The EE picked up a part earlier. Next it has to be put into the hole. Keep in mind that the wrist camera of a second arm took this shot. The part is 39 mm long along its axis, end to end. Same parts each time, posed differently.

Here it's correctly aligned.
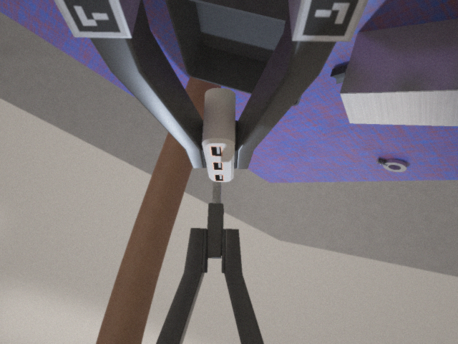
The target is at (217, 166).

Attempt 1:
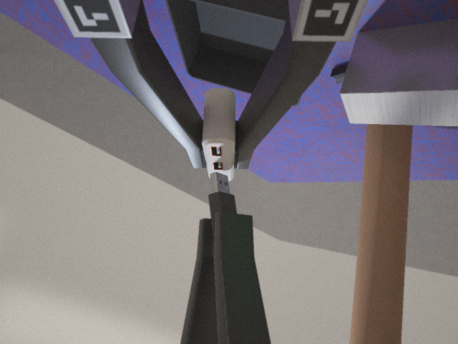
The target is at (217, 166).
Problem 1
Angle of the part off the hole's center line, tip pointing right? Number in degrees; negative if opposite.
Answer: -9
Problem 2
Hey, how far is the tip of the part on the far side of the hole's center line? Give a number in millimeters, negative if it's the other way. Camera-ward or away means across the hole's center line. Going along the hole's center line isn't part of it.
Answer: 5.1
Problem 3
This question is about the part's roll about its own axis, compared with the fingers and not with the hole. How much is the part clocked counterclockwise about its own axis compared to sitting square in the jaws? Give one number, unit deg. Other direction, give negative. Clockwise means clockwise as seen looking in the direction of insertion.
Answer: -30
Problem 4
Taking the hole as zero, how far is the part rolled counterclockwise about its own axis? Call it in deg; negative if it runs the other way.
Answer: 34
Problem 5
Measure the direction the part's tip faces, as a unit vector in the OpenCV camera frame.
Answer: [-0.13, -0.94, 0.32]
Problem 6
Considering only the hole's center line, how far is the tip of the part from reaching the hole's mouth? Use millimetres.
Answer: 3.3 mm

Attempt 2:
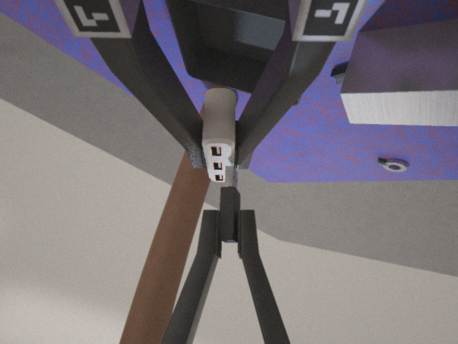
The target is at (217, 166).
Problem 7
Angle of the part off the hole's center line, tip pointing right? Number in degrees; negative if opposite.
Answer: 1
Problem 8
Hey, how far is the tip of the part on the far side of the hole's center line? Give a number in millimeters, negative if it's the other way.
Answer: -3.6
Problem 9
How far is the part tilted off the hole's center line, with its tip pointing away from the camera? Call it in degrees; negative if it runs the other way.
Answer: 0
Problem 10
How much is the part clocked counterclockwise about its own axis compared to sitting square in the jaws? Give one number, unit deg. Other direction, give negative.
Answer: 8
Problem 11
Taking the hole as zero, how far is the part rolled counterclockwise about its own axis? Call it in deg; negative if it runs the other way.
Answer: 13
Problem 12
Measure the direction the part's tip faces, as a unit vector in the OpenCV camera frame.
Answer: [0.04, -0.94, 0.33]
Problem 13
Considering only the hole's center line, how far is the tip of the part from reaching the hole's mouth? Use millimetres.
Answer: 2.9 mm
